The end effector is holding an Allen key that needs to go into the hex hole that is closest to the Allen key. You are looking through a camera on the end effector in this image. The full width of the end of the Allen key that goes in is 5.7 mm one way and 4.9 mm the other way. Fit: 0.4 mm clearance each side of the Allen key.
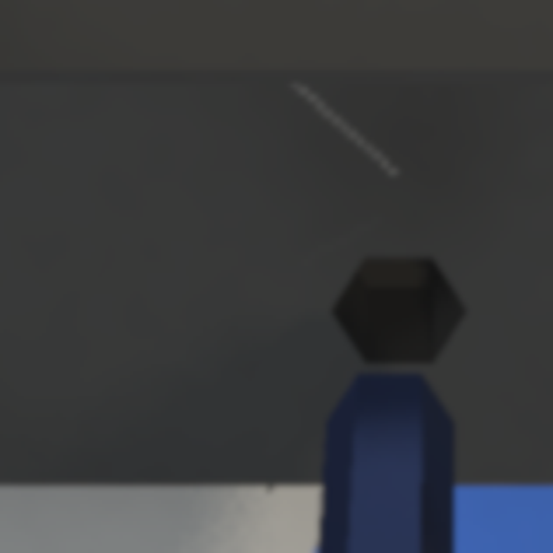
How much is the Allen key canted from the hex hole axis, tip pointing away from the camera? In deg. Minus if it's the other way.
-0.1

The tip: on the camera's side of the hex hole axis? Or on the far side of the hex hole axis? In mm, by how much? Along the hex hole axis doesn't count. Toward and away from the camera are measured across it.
0.2 mm to the camera's side
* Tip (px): (390, 417)
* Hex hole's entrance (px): (398, 311)
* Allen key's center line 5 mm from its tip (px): (388, 485)
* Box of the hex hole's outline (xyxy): [333, 257, 463, 363]
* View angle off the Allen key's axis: 33.8°
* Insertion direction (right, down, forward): [0.00, -0.29, 0.96]
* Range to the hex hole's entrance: 13.3 cm
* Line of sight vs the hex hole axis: 31.7°
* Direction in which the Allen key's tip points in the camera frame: [0.00, -0.29, 0.96]
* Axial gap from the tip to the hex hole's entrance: 9.1 mm
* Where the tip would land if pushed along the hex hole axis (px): (393, 306)
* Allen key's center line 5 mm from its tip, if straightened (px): (388, 485)
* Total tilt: 0.1°
